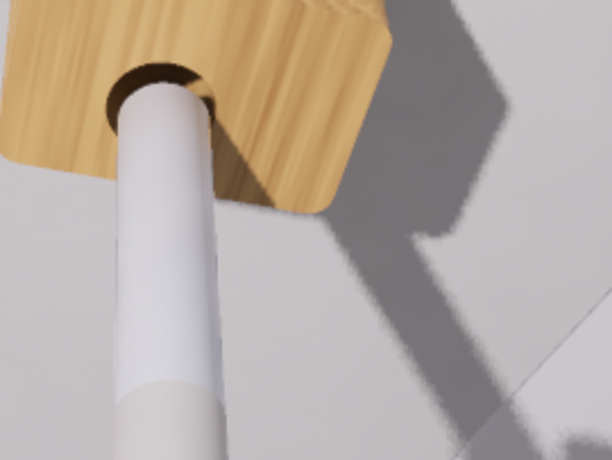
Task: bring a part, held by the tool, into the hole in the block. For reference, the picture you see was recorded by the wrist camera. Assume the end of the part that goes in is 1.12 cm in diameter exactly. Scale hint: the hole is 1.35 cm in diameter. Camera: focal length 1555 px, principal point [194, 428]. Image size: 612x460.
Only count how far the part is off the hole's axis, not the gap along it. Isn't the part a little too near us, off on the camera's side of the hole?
No
